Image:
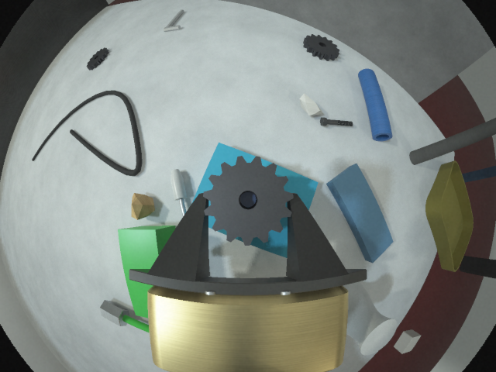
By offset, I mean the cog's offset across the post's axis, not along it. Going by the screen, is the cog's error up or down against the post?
The error is down on the screen.
